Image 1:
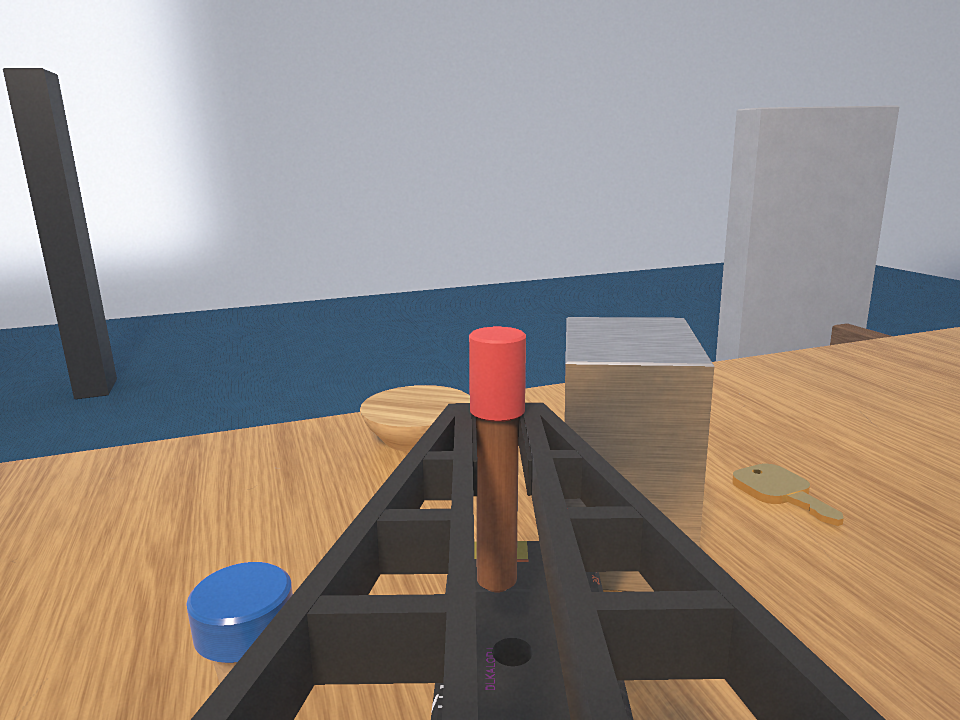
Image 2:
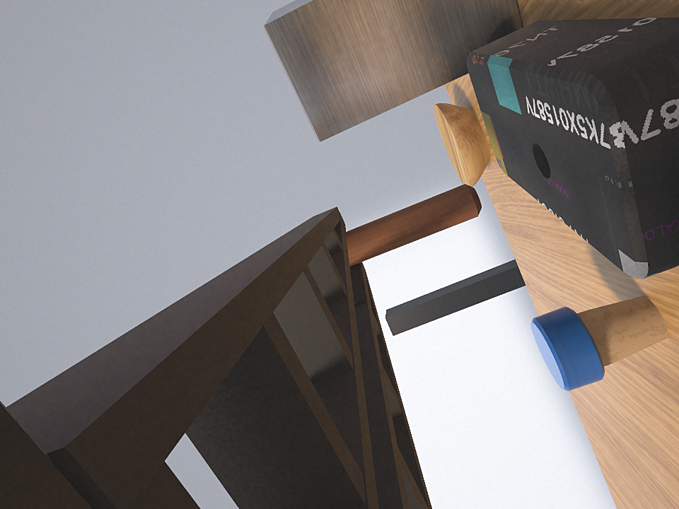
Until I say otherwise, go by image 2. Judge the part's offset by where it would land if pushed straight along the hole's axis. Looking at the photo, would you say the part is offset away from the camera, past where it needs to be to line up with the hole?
Yes
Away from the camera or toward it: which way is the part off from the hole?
away
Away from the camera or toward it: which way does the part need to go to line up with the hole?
toward
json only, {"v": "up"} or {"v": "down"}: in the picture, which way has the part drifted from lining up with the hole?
{"v": "down"}
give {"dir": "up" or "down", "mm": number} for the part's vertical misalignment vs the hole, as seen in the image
{"dir": "down", "mm": 2}
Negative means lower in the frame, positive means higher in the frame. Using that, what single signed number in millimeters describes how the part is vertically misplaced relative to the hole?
-2 mm
